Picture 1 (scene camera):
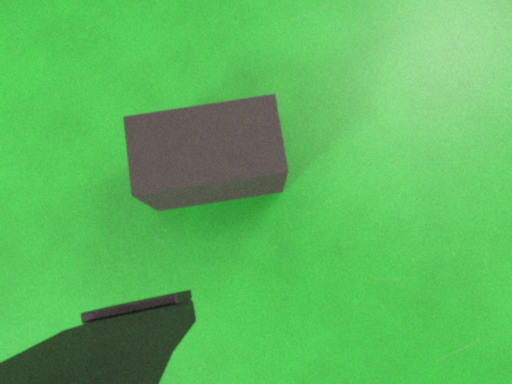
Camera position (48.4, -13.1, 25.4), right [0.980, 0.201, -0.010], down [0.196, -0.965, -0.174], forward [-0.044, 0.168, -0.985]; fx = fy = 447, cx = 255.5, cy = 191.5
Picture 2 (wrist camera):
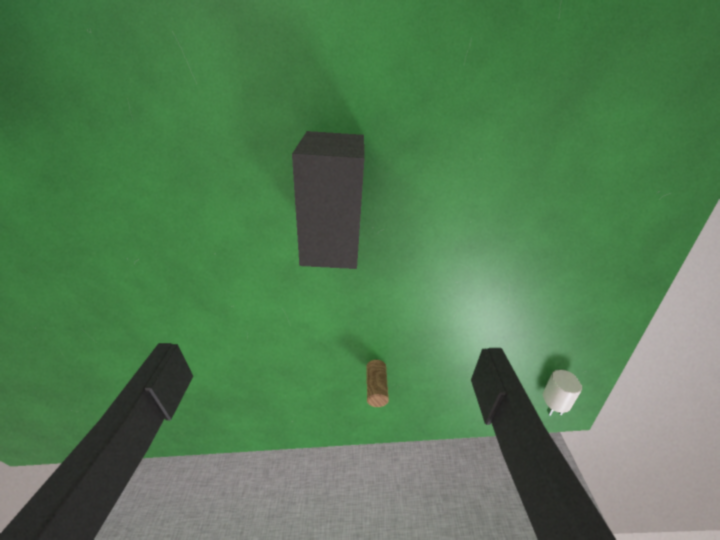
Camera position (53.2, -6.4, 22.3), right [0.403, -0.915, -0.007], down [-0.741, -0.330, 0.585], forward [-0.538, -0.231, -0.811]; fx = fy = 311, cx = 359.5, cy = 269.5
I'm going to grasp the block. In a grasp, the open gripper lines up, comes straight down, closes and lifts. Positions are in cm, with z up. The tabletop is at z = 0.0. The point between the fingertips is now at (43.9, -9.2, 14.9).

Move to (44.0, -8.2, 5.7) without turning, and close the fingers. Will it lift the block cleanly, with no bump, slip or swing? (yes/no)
no
